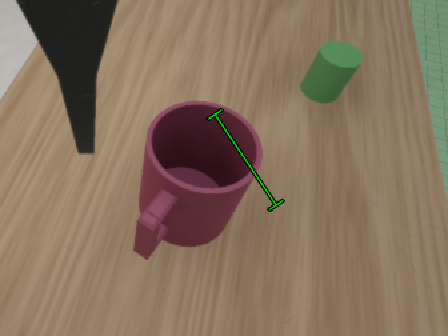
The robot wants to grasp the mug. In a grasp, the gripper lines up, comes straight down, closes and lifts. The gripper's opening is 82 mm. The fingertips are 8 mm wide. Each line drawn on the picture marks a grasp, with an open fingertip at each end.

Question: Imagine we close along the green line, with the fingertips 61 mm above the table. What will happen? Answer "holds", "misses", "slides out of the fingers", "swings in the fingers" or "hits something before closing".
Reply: slides out of the fingers
